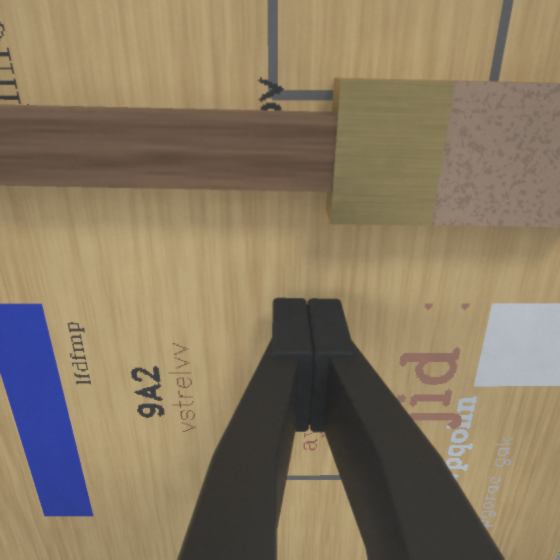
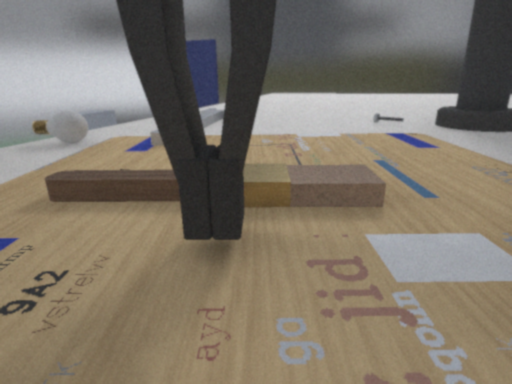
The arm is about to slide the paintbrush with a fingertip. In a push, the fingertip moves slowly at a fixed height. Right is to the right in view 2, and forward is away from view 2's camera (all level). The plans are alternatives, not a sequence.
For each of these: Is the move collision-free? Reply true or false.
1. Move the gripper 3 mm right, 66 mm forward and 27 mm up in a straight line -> true
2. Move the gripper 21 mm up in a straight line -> true
